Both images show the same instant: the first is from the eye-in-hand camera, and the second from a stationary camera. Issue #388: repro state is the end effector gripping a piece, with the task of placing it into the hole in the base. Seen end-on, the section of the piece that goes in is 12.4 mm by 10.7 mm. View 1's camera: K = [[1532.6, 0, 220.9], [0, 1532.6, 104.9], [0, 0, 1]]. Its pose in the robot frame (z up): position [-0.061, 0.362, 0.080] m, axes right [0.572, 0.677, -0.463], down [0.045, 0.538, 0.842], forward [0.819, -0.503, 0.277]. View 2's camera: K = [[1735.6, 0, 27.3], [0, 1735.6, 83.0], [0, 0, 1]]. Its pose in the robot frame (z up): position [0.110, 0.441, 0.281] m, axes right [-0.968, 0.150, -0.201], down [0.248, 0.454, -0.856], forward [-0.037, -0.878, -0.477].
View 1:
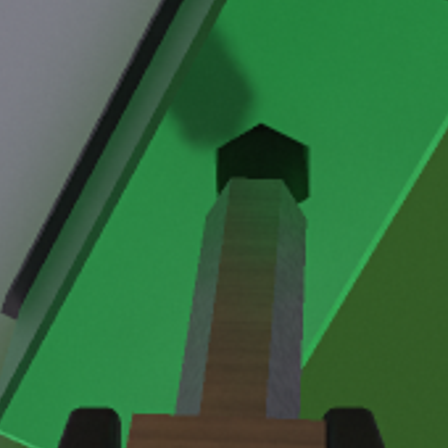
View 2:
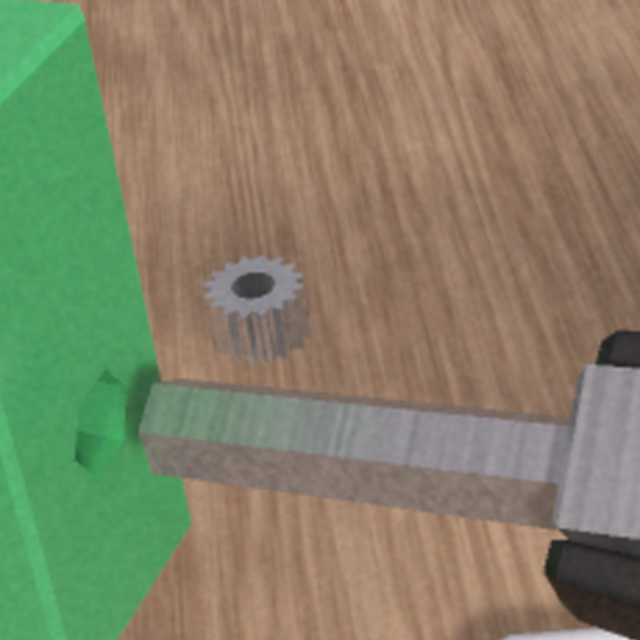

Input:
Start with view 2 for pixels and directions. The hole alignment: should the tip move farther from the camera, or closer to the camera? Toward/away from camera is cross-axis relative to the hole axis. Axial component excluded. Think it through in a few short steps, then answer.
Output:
View 2: tip at (166, 425), hole at (101, 423)
View 1: tip at (256, 217), hole at (262, 173)
Let g be the gap along the axis, d the offset away from view 2's camera, and s the offset downward in view 2
s ≈ -1.5 mm
In view 2 it looks 7.7 mm out along the axis: 0.88 g + 0.47 d = 7.7
In view 1 it looks 5.3 mm out along the axis: 0.35 g - 0.91 d - 0.2 s = 5.3
Solving: g = 9.7 mm, d = -1.8 mm
So: Farther

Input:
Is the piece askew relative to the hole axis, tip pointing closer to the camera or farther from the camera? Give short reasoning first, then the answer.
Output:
If it were straight, the piece would be seen about 64° from end-on
It's seen about 59° from end-on
Its tail end leans 64 - 59 = 5° closer to the camera, so its tip points farther from the camera
So: Farther

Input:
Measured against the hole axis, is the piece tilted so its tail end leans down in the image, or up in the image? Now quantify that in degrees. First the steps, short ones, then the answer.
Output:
Tip at (166, 425)
50 mm back along its center line: (576, 474)
If it were straight, that would be at (584, 523)
The difference has a component of 45.6 px up in the image
At about 9.7 px/mm, that's 45.6 / 9.7 = 4.7 mm
Its tail end leans asin(4.7 / 50) = 5° that way, so its tip points down in the image
So: 5° up

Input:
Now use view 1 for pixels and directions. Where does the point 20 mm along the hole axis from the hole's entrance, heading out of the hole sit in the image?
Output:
(266, 234)

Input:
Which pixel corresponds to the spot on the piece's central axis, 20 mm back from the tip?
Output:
(247, 305)

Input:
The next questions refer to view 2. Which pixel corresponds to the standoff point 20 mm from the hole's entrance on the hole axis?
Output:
(247, 458)

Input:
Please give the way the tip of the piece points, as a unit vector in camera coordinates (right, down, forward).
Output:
[-0.80, 0.02, 0.59]

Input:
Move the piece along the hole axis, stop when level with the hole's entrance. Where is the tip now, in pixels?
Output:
(97, 409)

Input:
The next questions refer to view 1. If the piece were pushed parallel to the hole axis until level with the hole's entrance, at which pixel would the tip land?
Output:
(254, 189)

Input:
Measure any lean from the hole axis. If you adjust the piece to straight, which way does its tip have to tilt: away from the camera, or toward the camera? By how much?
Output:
Away from the camera, 7 degrees
